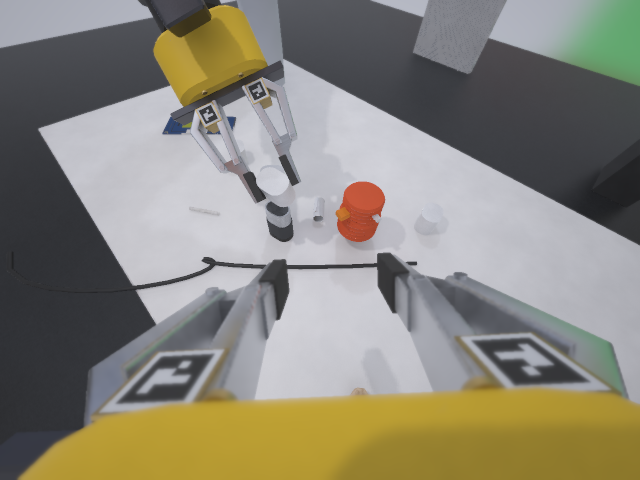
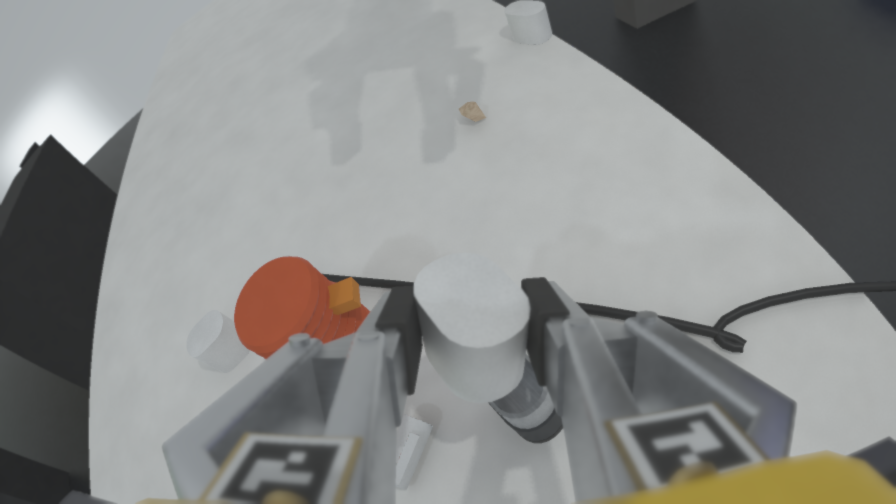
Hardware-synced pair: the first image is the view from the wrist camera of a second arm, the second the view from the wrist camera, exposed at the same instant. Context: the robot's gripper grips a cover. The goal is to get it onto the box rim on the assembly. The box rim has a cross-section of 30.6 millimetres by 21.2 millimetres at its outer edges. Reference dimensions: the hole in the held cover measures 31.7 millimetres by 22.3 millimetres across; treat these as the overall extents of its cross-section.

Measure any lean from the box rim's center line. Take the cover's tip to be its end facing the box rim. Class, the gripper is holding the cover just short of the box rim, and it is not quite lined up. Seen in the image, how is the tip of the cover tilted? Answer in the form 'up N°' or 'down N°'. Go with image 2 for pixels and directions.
down 13°
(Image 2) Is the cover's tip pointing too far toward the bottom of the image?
Yes
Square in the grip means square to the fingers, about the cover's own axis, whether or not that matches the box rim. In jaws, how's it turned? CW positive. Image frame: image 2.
-30°
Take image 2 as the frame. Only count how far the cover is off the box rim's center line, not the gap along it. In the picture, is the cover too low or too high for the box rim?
It's too high in the picture.
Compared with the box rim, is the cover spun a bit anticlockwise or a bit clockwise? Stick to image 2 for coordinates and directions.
clockwise
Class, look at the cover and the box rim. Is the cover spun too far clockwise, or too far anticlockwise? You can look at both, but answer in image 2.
clockwise
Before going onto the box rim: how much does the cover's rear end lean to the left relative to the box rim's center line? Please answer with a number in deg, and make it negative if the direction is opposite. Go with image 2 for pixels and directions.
-15
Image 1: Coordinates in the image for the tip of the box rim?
x=277, y=208
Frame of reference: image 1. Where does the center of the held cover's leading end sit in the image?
x=280, y=194
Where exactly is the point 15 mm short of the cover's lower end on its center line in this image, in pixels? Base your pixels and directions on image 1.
x=276, y=187
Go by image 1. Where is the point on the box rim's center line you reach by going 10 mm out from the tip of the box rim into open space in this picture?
x=276, y=202
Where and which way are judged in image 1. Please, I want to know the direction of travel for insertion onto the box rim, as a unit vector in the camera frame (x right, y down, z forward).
[-0.04, 0.55, 0.84]
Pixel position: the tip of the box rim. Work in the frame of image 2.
x=508, y=378
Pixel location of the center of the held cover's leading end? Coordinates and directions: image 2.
x=473, y=356
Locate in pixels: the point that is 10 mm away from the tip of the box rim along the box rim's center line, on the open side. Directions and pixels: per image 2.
x=501, y=370
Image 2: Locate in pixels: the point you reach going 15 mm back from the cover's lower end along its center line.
x=472, y=327
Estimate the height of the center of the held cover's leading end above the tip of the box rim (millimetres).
22.5
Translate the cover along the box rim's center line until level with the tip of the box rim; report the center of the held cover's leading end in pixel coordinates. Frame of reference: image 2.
x=491, y=377
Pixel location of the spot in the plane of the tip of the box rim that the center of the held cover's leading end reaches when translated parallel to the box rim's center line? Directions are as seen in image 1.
x=282, y=207
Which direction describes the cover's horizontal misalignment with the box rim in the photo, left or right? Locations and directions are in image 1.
Right
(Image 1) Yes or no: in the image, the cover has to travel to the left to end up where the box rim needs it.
Yes
